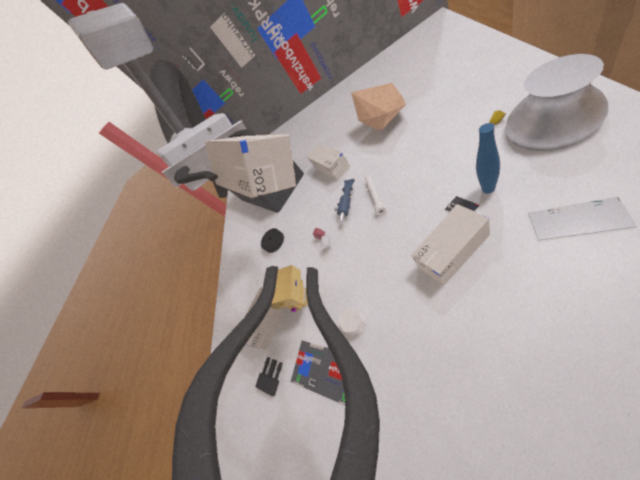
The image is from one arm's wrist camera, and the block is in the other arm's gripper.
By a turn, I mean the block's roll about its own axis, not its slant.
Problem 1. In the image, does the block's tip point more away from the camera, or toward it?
toward

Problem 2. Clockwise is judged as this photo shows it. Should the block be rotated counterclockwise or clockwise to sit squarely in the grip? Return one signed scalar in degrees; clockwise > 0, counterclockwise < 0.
-24

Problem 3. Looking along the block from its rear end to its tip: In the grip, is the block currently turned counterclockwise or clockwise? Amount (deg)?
24 degrees counterclockwise

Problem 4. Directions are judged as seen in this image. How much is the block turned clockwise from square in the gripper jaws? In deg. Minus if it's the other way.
+24

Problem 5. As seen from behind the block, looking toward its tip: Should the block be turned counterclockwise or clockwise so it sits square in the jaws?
clockwise
